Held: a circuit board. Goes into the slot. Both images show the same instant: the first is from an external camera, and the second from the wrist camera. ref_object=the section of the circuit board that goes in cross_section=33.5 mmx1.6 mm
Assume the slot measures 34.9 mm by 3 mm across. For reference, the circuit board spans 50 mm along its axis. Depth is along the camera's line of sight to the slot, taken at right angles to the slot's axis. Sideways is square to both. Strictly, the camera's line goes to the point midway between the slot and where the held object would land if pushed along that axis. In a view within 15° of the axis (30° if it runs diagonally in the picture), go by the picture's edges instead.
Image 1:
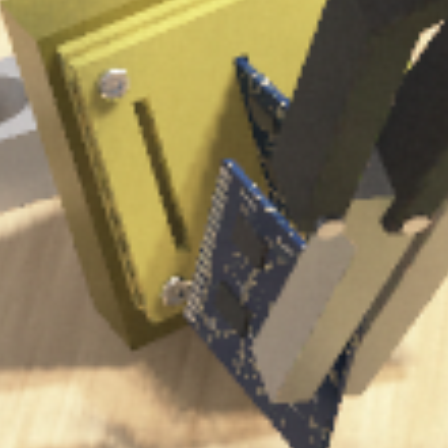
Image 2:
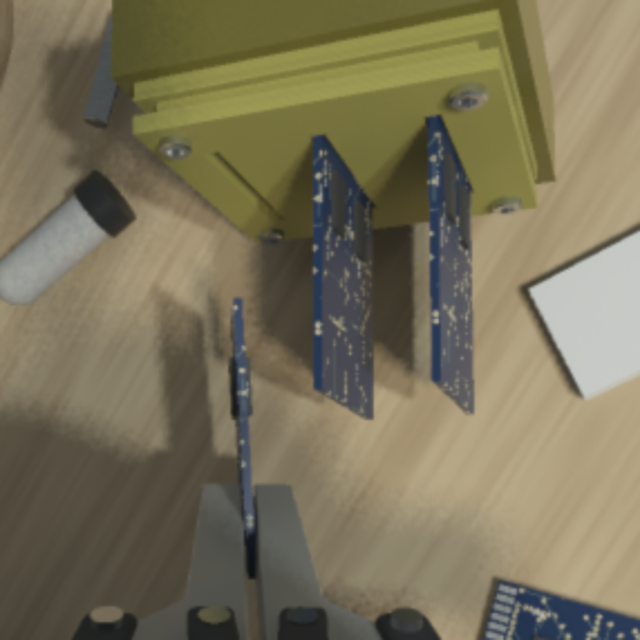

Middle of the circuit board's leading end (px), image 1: [206, 237]
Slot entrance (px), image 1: [162, 177]
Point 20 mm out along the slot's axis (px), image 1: [207, 223]
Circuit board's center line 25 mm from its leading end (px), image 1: [271, 314]
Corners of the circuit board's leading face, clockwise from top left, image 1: [222, 158], [230, 157], [191, 315], [183, 316]
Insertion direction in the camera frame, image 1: [-0.58, -0.40, 0.71]
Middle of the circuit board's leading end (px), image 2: [235, 311]
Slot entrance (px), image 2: [247, 189]
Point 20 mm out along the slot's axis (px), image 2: [246, 289]
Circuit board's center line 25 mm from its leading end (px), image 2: [242, 440]
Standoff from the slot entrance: 24 mm
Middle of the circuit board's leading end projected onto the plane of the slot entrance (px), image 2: [236, 190]
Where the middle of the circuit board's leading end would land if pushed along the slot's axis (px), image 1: [151, 180]
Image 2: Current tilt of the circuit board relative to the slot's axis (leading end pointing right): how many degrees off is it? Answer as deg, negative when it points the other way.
-4
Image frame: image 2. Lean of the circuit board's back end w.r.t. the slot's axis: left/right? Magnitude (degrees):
Right, 4 deg
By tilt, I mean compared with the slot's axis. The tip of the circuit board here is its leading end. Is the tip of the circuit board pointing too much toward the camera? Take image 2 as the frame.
Yes
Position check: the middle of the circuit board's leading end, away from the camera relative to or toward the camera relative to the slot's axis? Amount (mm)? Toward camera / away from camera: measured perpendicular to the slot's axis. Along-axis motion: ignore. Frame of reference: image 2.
Away, 1 mm
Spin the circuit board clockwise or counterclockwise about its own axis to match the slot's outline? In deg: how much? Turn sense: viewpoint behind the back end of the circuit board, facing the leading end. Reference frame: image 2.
Counterclockwise, 24 deg
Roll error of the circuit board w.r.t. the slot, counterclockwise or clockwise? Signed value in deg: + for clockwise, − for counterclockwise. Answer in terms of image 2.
24
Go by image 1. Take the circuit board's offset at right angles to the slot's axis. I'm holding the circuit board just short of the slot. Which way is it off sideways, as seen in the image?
Left.
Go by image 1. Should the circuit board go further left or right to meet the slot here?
right
